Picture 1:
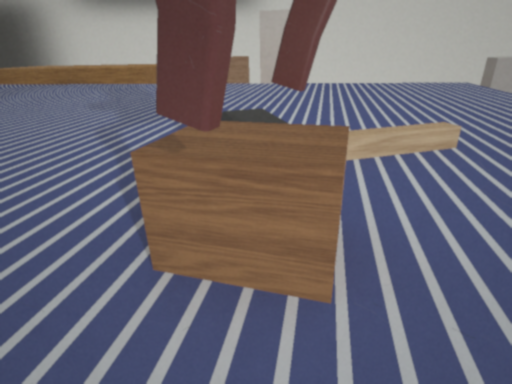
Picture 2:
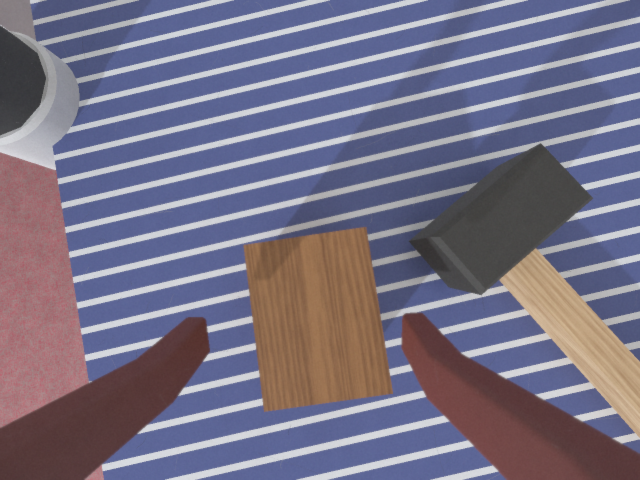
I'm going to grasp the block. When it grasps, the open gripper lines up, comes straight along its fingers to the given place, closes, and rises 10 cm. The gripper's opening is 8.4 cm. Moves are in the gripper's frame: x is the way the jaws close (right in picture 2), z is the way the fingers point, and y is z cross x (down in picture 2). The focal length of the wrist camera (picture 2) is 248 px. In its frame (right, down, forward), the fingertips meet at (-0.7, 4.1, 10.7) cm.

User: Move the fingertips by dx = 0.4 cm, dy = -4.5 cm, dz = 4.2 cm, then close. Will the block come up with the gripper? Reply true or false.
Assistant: false

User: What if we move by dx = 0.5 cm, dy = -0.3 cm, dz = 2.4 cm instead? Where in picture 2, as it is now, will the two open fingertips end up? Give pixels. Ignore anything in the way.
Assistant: (236, 304) and (396, 300)

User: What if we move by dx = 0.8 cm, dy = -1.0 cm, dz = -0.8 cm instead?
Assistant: (216, 322) and (429, 318)

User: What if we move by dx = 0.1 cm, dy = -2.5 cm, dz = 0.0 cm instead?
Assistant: (203, 282) and (405, 277)

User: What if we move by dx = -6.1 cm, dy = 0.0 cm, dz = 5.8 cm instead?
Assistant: (158, 288) and (282, 285)

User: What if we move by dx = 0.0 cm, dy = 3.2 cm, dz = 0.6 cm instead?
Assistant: (220, 388) and (395, 386)

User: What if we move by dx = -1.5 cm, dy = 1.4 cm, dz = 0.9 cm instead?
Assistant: (190, 351) and (363, 348)

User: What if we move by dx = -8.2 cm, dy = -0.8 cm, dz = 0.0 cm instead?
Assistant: (20, 322) and (210, 318)

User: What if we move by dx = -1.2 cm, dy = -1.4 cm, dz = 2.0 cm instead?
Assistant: (200, 288) and (366, 284)
